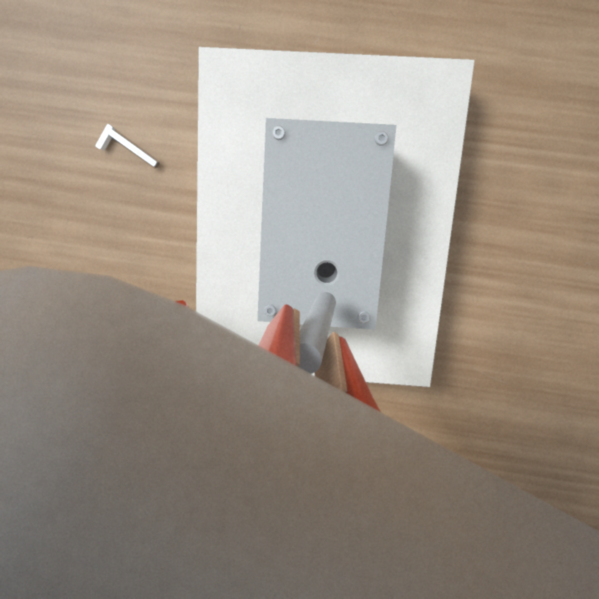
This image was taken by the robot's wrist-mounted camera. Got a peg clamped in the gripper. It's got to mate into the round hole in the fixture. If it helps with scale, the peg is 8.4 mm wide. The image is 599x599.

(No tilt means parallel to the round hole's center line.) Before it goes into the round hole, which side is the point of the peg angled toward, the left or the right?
It's angled toward the right.

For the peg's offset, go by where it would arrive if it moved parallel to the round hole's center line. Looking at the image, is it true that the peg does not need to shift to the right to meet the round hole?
No

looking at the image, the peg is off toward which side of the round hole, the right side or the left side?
the left side

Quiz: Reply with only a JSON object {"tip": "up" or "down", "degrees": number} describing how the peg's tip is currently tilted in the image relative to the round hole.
{"tip": "up", "degrees": 3.2}

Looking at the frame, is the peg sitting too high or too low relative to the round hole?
Too low
